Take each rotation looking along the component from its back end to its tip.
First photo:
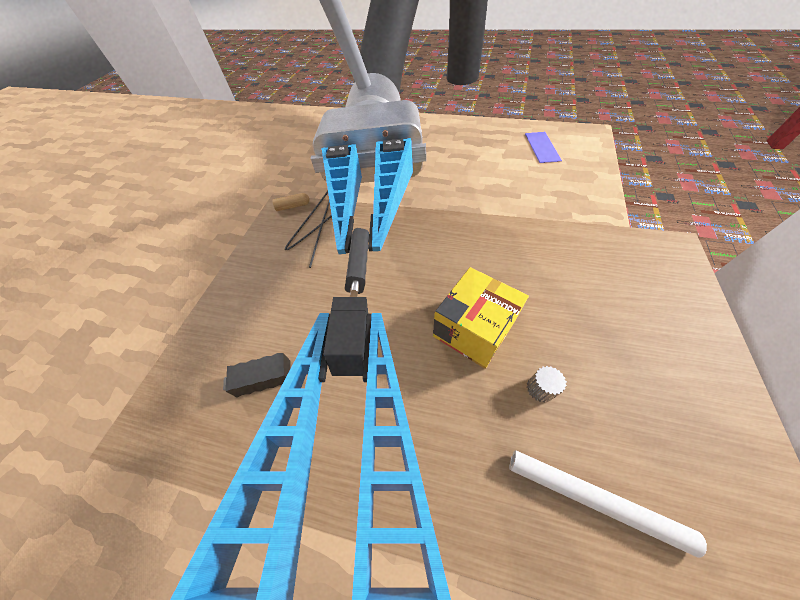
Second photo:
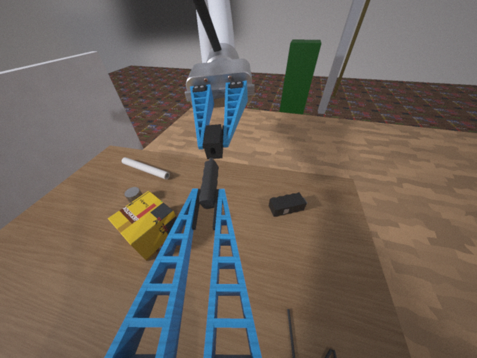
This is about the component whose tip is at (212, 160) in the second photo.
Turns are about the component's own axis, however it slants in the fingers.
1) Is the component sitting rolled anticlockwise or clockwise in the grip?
Anticlockwise

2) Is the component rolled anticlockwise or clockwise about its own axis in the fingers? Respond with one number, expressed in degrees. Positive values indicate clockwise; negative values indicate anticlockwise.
-19
